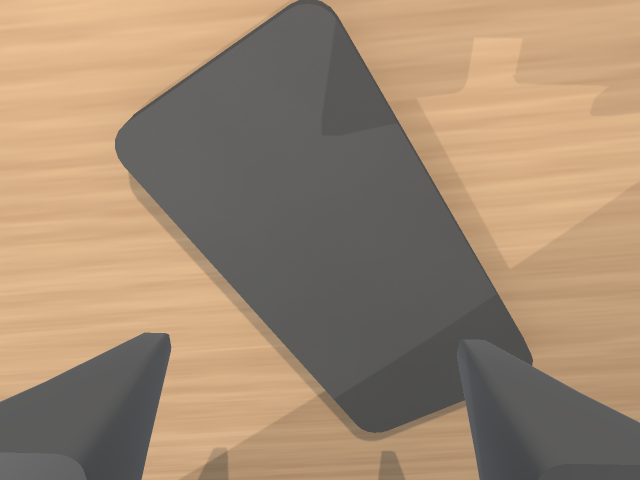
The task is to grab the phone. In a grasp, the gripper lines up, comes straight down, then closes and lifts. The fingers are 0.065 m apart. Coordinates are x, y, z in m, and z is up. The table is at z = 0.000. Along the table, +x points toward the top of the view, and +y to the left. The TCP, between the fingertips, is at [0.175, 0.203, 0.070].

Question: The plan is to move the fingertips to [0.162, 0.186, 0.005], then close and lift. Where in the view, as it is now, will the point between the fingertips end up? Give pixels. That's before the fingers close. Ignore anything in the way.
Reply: [368, 239]

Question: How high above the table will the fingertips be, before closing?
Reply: 0.005 m

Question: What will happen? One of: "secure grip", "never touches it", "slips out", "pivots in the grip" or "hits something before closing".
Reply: hits something before closing

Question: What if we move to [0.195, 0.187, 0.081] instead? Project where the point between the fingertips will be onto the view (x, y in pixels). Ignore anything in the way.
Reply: [400, 308]

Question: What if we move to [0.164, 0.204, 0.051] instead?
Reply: [313, 324]
